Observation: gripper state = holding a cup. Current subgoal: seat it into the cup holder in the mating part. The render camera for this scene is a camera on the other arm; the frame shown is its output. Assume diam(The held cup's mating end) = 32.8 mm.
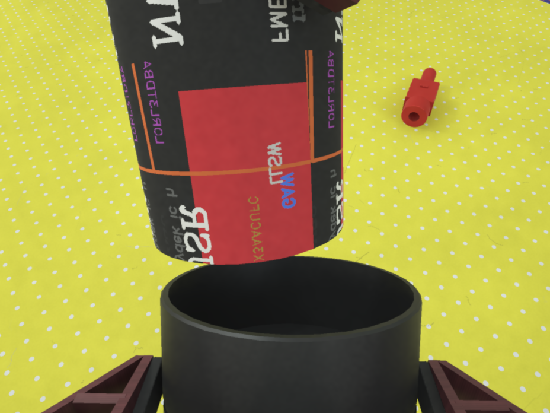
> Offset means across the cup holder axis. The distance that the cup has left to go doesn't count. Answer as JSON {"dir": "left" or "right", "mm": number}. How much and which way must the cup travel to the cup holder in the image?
{"dir": "right", "mm": 7.6}
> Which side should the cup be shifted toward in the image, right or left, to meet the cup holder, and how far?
Right, 7.6 mm
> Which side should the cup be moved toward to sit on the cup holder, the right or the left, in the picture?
right
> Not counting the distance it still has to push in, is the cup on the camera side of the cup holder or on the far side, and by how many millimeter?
On the camera side, 5.8 mm.
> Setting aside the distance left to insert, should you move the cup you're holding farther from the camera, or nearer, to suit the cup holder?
Farther
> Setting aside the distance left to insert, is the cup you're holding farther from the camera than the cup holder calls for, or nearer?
Nearer
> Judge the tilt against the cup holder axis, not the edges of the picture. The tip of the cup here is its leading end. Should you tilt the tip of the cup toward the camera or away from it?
toward
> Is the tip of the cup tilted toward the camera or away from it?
away
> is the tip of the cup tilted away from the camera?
yes
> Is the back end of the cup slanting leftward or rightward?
It slants leftward.
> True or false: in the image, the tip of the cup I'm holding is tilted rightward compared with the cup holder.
True
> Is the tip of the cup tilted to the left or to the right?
The tip is tilted to the right.
